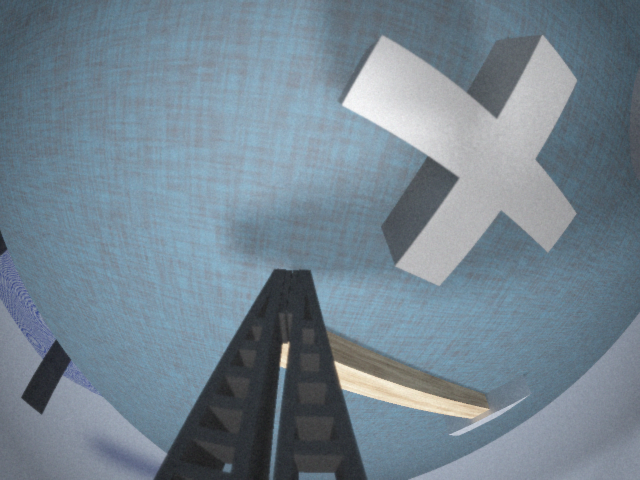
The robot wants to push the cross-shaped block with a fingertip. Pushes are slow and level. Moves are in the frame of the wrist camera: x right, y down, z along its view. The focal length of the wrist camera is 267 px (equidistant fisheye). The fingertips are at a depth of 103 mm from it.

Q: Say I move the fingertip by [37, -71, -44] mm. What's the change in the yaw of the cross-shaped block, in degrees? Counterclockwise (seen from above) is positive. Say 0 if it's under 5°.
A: -34

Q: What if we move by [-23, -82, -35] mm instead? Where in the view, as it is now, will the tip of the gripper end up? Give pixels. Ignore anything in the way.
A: [220, 44]

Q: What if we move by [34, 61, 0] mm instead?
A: [372, 412]
